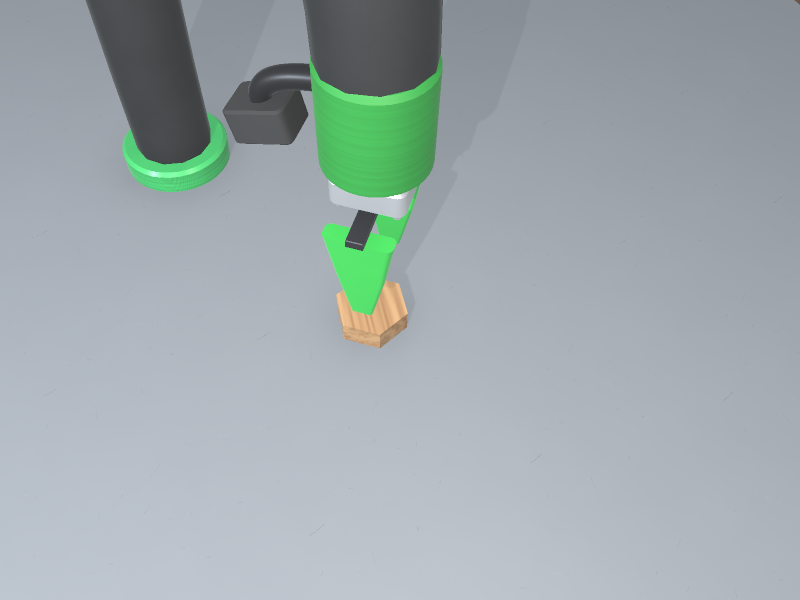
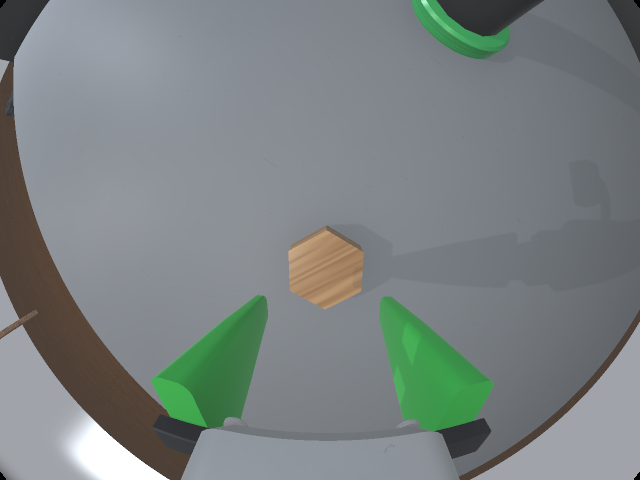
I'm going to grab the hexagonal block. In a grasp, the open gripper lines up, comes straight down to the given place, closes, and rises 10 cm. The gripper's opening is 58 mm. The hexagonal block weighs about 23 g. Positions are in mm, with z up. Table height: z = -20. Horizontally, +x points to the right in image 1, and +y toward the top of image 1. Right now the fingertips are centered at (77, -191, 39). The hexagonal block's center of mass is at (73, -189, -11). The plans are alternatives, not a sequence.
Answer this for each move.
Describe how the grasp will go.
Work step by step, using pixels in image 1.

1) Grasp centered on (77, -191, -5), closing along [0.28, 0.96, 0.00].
Open fingertips: (365, 341) and (388, 279)
Their height above the table: 15 mm
Way in: clear.
The fingers overlap it by 4 mm from their tips.
Width at the pads: 47 mm
Once gripped, the pads press on it head-on.
Weight: about 23 g
Center of mass: (371, 311), 5 mm horizontally from the middle of where it's gripped
The pads can hold that.
Answer: It's held firmly, and lifts cleanly.

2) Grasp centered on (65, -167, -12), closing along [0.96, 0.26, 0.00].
Open fingertips: (325, 295) and (398, 281)
Their height above the table: 8 mm
Way in: clear.
The fingers overlap it by 11 mm from their tips.
They meet a corner or a slope.
That's too steep for friction to hold.
Answer: It slips out as the fingers close.

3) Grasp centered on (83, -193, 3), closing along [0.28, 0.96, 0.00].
Open fingertips: (372, 337) and (395, 275)
Their height above the table: 23 mm
Way in: clear.
Between the pads: nothing. They close 4 mm short of it.
Answer: The fingers miss it, and close on air.

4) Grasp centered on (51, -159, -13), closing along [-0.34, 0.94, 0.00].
Open fingertips: (332, 252) and (355, 309)
Their height above the table: 7 mm
Way in: a finger hits the hexagonal block at (349, 306).
Answer: A finger hits the hexagonal block on the way in.

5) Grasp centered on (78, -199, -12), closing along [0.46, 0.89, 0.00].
Open fingertips: (358, 353) and (395, 296)
Their height above the table: 8 mm
Way in: a finger hits the hexagonal block at (399, 283).
Answer: A finger hits the hexagonal block on the way in.

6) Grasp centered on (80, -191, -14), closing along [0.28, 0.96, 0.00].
Open fingertips: (369, 347) and (391, 286)
Their height above the table: 6 mm
Way in: clear.
The fingers overlap it by 13 mm from their tips.
Width at the pads: 48 mm
Once gripped, the pads press on it head-on.
Weight: about 23 g
Center of mass: (371, 311), 7 mm horizontally from the middle of where it's gripped
The pads can hold that.
Answer: It's held firmly, and lifts cleanly.

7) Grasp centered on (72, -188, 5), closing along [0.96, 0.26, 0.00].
Open fingertips: (331, 306) and (408, 290)
Their height above the table: 25 mm
Way in: clear.
Between the pads: nothing. They close 6 mm short of it.
Answer: The fingers miss it, and close on air.
